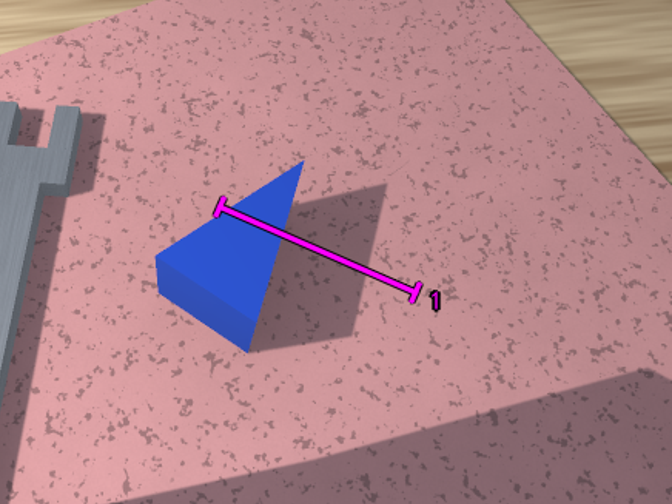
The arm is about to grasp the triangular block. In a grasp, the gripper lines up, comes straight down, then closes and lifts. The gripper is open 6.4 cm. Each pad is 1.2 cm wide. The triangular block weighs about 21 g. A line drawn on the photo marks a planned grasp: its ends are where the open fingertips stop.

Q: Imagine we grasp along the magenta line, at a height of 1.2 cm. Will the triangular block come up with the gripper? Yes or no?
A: Yes
